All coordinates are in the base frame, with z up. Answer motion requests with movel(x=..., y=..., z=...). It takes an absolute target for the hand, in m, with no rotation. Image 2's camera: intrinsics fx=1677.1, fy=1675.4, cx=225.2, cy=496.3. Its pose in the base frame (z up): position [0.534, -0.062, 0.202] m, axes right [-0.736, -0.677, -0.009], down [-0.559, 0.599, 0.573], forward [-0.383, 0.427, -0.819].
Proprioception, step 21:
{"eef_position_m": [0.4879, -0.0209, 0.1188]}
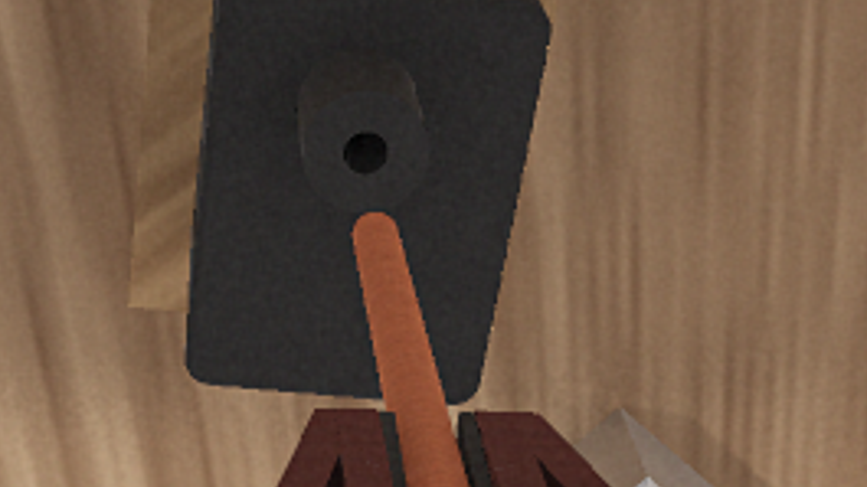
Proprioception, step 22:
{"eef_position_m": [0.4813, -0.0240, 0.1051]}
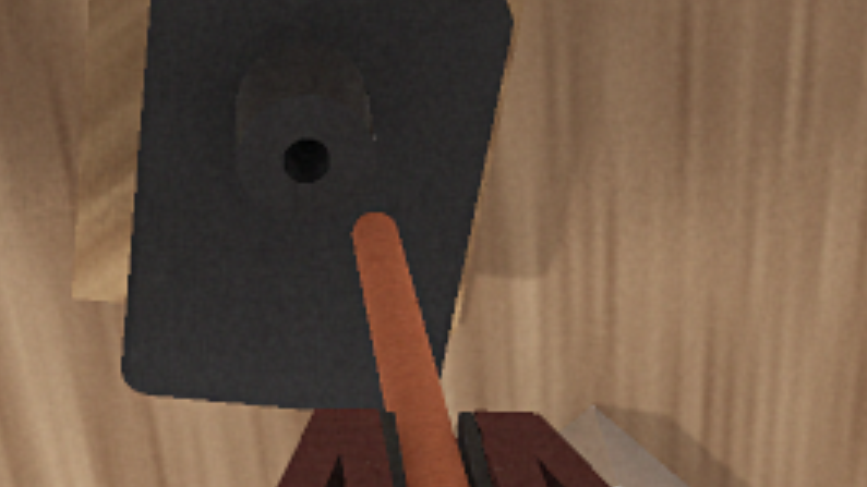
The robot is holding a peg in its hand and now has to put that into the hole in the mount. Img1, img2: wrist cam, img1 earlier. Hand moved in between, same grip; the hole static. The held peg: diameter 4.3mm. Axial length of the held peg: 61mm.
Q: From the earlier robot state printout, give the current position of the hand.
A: [0.4813, -0.0240, 0.1051]

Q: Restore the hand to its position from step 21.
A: movel(x=0.4879, y=-0.0209, z=0.1188)
